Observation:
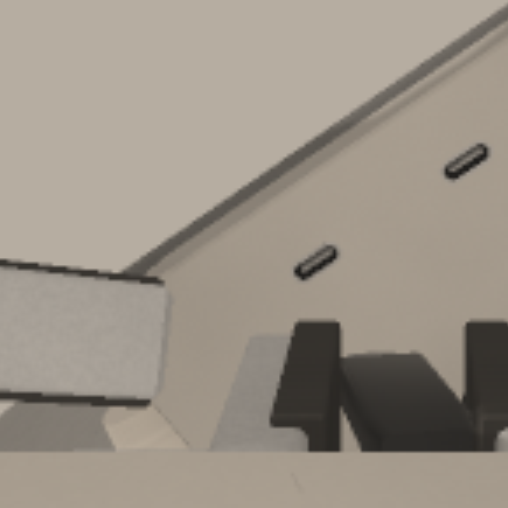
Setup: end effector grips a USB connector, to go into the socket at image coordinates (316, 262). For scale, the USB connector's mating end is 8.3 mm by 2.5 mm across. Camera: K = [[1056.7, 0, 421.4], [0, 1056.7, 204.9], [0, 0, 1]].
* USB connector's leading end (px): (371, 360)
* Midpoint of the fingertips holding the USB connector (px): (402, 387)
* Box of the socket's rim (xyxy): [294, 245, 338, 279]
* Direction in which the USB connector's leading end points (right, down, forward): [-0.21, -0.11, 0.97]
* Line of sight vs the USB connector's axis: 17°
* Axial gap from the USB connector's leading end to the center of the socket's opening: 34 mm
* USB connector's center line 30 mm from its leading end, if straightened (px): (363, 463)
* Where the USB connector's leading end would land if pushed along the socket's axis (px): (377, 281)
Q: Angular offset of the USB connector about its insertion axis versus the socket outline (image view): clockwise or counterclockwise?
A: clockwise
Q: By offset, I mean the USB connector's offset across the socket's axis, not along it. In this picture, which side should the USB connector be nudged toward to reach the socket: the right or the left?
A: It should be nudged toward the left.
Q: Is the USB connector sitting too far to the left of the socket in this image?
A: No
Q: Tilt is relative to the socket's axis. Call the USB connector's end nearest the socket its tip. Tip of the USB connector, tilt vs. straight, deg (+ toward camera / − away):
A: -11°
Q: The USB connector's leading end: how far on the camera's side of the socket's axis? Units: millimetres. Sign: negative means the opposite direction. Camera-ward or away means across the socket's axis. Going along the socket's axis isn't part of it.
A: -2
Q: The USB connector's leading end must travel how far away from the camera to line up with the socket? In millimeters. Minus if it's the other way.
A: -2
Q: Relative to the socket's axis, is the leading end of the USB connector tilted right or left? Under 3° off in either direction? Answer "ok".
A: Left
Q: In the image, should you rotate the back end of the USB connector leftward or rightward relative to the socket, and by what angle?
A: Leftward, 9°
